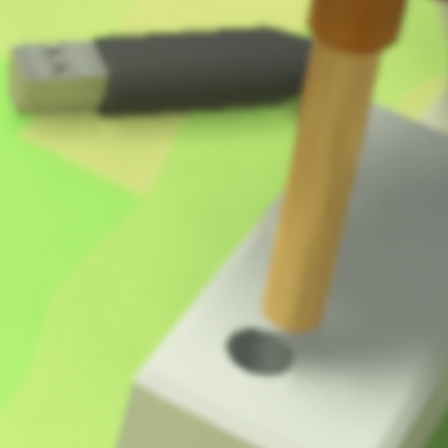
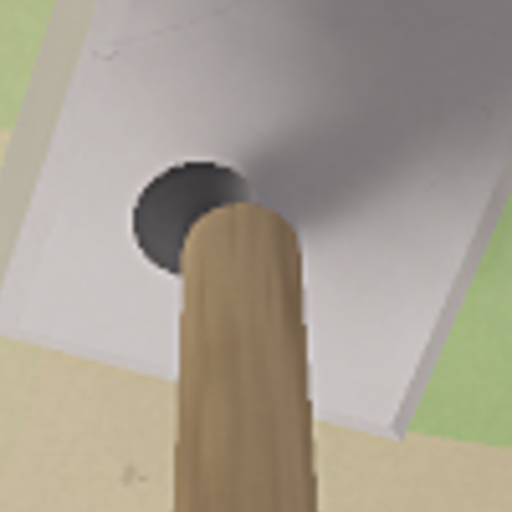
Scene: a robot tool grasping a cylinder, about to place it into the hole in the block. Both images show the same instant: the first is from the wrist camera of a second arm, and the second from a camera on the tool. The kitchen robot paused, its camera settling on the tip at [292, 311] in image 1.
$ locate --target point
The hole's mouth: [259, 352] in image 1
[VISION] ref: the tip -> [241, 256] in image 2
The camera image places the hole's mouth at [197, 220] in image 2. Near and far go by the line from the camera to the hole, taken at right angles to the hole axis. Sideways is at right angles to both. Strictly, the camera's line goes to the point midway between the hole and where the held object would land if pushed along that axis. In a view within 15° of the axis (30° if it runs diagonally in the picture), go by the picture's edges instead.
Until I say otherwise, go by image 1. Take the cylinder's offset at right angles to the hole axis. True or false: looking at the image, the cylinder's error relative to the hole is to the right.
True
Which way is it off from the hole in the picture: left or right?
Right
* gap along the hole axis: 7 mm
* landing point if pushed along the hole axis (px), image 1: [278, 353]
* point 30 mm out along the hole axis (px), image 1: [325, 143]
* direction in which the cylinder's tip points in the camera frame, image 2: [0.15, -0.44, 0.88]
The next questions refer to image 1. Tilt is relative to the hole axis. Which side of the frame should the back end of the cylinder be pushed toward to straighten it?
Right
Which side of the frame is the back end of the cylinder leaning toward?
Left
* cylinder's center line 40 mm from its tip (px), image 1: [357, 6]
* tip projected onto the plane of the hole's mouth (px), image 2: [232, 210]
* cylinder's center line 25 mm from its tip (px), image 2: [244, 474]
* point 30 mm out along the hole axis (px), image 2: [239, 471]
